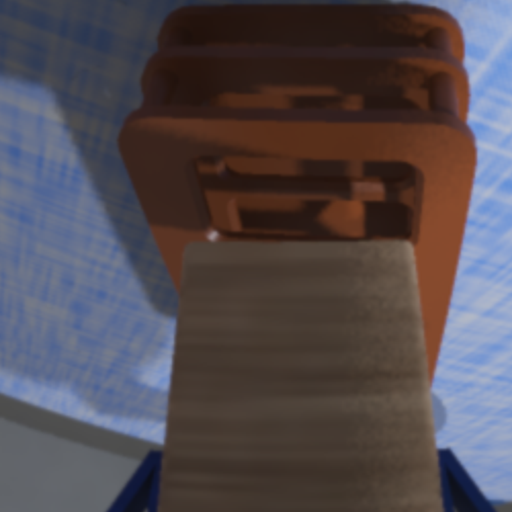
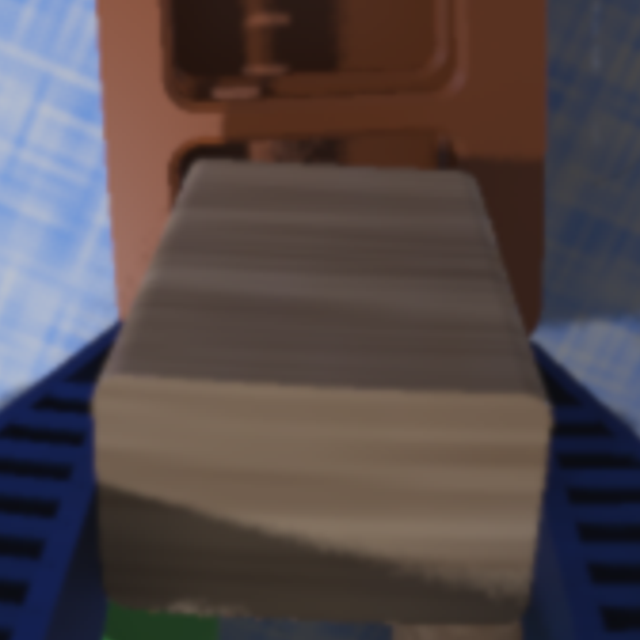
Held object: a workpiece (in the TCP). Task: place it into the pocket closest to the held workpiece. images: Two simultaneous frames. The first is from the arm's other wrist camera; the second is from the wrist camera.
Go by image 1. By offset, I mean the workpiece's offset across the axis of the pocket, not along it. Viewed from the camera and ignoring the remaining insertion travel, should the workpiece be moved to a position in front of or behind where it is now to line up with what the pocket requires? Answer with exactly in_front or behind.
in_front
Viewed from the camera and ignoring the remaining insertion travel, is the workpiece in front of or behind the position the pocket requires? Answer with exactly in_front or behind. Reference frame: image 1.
behind
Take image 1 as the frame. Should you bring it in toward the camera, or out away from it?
In toward the camera
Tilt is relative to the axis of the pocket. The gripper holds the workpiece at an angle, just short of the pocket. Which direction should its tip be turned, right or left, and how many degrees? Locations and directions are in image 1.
Right, 6 degrees
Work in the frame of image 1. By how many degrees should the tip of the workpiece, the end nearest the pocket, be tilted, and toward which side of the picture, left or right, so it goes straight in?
6° to the right
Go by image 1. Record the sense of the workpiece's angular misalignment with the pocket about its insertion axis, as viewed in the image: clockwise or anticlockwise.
clockwise
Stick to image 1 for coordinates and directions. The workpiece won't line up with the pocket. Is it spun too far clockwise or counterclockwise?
It's spun 4° too far clockwise.
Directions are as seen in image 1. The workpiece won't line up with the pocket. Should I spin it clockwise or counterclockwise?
Spin it 4° counterclockwise.
